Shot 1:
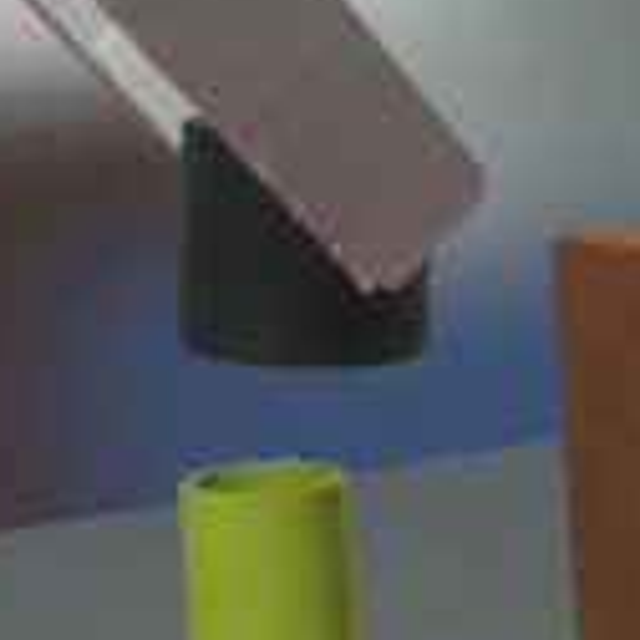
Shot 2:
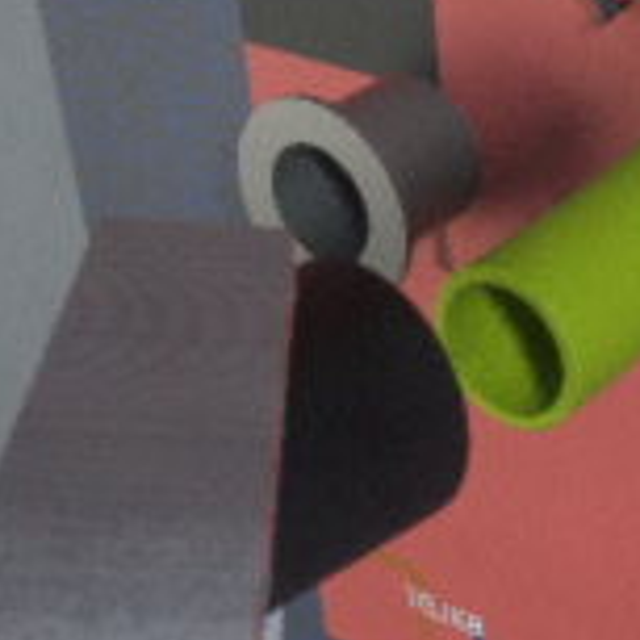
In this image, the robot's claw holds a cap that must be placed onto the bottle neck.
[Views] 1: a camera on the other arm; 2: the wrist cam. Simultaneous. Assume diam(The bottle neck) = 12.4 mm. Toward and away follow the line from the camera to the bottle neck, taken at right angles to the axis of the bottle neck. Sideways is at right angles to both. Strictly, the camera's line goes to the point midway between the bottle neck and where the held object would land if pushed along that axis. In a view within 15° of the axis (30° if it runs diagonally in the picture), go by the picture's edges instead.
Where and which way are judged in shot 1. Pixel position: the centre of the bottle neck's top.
[262, 477]
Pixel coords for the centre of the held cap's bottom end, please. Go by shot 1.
[302, 346]
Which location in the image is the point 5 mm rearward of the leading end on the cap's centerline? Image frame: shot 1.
[304, 278]
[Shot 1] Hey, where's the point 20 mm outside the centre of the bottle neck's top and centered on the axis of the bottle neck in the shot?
[241, 205]
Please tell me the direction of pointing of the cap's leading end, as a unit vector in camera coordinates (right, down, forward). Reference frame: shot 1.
[-0.02, 0.99, 0.11]
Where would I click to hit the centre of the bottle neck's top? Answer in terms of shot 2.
[503, 350]
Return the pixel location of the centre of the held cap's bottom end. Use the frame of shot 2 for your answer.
[369, 388]
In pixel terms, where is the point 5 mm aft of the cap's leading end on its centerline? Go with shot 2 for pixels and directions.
[311, 418]
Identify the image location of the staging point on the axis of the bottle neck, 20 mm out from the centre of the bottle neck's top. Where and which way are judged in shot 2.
[298, 497]
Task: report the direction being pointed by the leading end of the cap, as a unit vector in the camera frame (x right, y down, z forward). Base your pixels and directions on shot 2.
[0.64, -0.39, 0.67]
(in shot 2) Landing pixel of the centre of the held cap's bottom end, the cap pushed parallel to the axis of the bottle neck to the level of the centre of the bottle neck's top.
[459, 327]
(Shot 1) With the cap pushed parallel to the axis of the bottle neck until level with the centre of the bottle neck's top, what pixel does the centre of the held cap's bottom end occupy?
[311, 471]
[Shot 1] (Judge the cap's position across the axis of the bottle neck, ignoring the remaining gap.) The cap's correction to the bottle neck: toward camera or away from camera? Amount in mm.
Toward camera, 1 mm.
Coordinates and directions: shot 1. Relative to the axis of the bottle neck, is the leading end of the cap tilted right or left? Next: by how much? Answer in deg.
5.4 degrees left
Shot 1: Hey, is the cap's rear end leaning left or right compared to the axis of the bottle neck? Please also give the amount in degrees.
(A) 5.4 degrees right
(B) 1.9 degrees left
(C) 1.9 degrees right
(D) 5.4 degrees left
A
